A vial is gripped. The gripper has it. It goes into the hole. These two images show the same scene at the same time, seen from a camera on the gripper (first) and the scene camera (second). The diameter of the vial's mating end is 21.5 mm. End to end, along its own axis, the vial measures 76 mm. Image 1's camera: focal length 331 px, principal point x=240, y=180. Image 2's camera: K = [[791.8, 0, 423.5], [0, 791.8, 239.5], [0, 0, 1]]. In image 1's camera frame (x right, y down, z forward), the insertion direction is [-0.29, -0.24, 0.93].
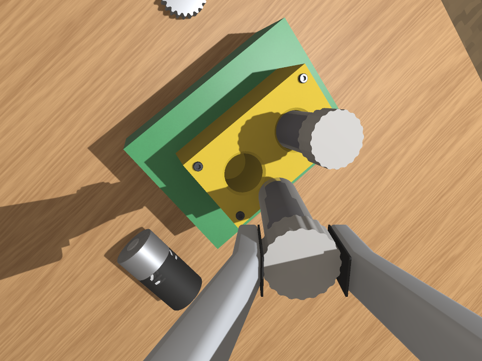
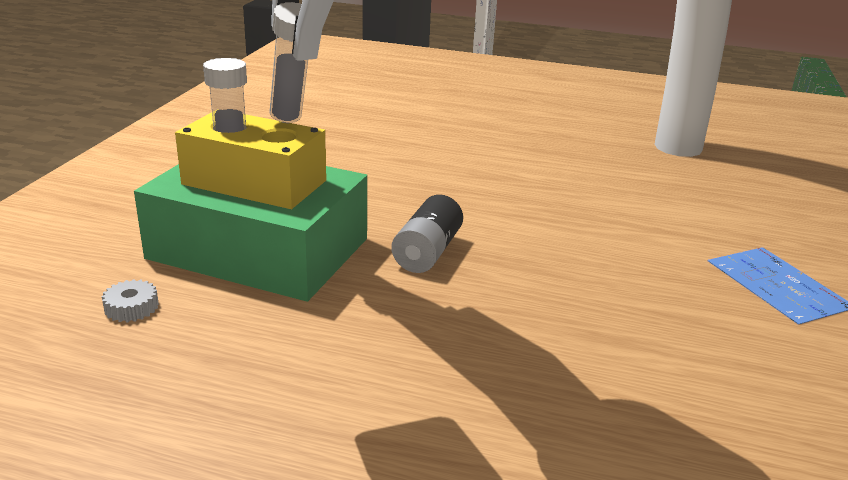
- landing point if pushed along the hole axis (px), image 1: x=273, y=192
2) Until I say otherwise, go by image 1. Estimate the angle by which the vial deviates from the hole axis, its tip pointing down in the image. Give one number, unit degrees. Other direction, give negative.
-1
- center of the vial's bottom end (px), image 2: x=285, y=114
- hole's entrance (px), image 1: x=244, y=173
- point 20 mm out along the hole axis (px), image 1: x=256, y=182
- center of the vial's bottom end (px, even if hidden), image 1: x=277, y=195
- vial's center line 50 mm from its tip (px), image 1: x=290, y=233
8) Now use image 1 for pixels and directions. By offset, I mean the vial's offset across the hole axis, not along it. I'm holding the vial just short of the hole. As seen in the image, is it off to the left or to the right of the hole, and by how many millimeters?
To the right, 17 mm
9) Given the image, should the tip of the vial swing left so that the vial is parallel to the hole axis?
yes
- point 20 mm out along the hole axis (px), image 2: x=277, y=106
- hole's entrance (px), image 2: x=278, y=135
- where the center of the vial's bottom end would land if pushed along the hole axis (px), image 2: x=285, y=123
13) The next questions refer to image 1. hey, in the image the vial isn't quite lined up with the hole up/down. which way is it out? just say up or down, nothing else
down
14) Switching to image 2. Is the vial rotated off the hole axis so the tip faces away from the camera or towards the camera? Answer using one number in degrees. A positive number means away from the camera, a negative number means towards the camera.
15
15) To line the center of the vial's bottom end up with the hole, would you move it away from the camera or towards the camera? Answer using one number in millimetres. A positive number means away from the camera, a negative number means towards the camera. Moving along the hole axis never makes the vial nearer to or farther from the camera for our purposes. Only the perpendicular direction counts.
-21
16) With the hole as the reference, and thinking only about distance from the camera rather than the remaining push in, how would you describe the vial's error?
Further from the camera than the target
